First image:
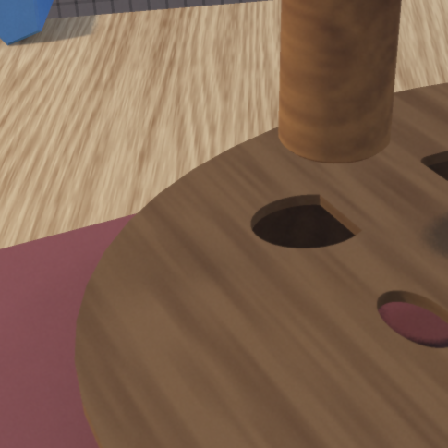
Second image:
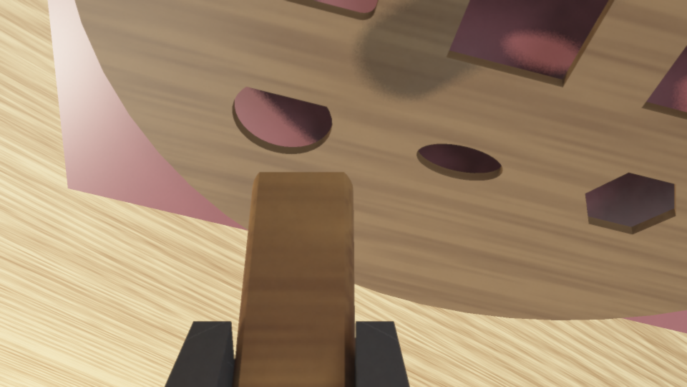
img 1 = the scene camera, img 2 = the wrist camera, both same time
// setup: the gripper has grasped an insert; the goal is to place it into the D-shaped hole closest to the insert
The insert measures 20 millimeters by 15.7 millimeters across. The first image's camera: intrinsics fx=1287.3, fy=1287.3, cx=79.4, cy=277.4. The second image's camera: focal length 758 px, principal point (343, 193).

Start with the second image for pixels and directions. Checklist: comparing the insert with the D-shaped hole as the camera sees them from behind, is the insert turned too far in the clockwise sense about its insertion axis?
No
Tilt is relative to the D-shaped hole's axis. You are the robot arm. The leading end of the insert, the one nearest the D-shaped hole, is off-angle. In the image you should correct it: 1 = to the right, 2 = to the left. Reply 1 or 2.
1
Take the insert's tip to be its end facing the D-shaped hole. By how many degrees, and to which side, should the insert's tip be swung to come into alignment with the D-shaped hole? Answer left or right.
7 degrees, right
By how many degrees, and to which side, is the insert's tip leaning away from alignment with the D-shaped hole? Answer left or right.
7 degrees, left
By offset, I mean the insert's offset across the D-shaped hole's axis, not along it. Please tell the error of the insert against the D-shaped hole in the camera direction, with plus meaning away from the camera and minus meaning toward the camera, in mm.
-2.3 mm
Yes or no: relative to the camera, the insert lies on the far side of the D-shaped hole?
No
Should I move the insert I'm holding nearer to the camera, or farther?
I should move it farther.
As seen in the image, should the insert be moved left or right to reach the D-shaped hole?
Left
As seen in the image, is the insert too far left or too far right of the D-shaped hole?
Too far right
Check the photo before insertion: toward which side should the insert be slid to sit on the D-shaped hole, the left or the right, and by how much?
The left, 7.6 mm
